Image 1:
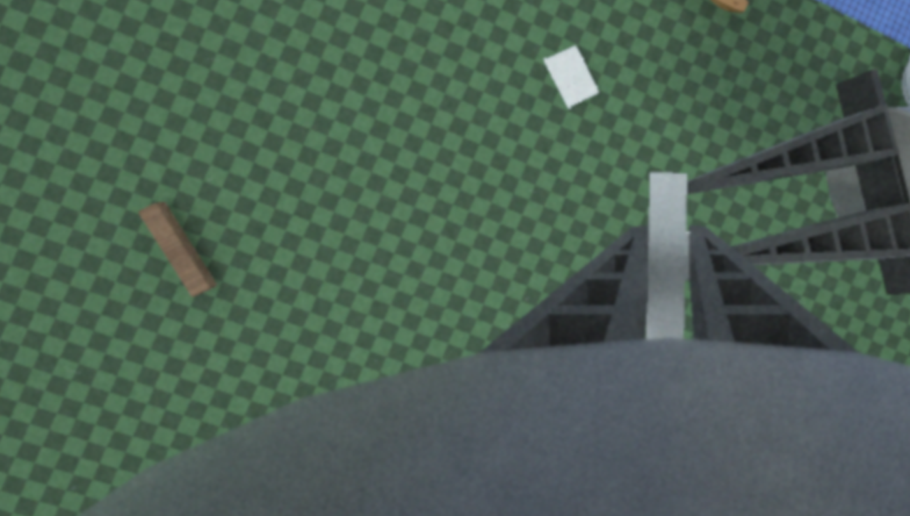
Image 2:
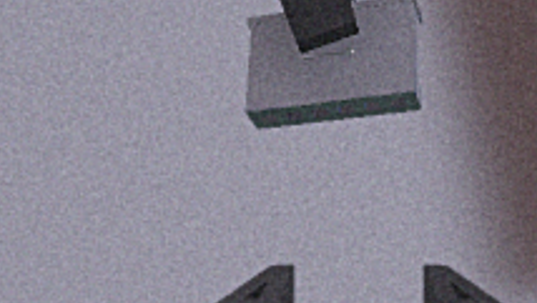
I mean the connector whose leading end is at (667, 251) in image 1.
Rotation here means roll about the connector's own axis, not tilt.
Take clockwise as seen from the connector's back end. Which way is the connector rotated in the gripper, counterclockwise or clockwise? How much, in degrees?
clockwise, 1°
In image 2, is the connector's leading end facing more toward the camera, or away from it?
toward
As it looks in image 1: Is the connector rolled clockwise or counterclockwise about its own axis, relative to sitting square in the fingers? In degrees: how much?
clockwise, 1°
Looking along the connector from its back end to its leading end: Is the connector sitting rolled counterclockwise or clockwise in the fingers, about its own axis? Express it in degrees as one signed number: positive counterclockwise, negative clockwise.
-1
